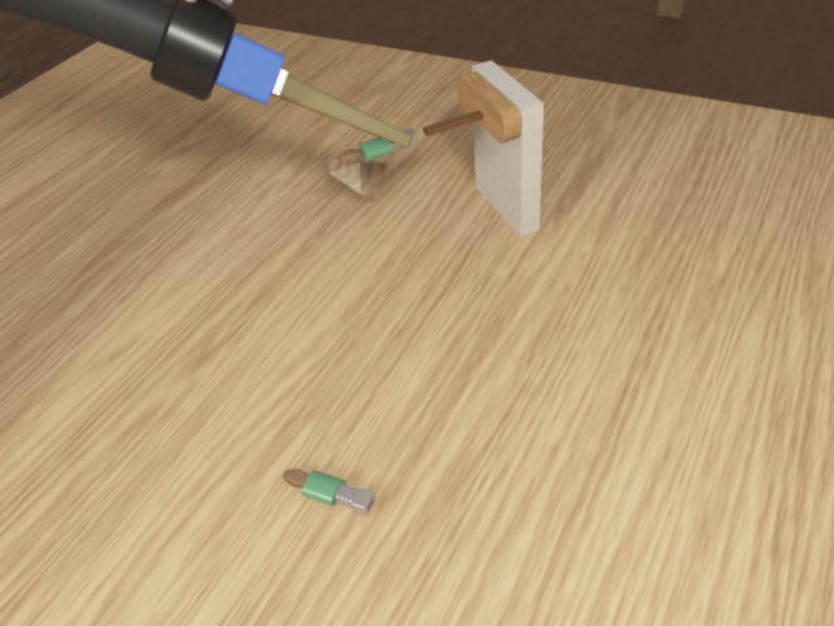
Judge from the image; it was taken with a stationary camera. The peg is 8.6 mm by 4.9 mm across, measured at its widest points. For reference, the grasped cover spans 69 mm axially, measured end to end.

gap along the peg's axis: 11.0 mm
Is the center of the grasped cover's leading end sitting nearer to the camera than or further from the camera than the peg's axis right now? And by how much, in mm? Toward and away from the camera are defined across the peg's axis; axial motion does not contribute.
Unclear from this view: somewhere between 13.0 mm nearer and 1.0 mm further. A closer look or another angle would help.
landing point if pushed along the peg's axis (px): (426, 132)
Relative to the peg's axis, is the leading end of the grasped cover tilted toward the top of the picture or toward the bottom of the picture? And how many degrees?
0 degrees
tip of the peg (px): (425, 131)
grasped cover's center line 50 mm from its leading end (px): (360, 153)
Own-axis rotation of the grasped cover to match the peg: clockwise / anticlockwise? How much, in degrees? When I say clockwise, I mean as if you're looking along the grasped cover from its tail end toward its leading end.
Hard to tell from this view: probably between 8 degrees clockwise and 29 degrees anticlockwise. A closer look or another angle would help.
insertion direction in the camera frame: [0.91, -0.33, 0.24]
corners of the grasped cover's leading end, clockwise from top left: (411, 127), (417, 135), (418, 145), (412, 137)
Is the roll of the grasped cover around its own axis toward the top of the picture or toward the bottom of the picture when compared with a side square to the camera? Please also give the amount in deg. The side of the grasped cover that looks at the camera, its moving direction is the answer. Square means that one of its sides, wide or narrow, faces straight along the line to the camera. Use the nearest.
Hard to tell from this view: probably between 30 degrees down and 66 degrees down. A closer look or another angle would help.
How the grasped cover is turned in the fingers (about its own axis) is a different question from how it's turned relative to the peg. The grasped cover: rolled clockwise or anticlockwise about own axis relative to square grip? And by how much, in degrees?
Hard to tell from this view: somewhere between 43 degrees clockwise and 7 degrees clockwise. I'd look again from closer, or from another side.
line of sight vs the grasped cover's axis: 72 degrees
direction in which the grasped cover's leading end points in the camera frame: [0.91, -0.33, 0.24]
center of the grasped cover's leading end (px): (414, 136)
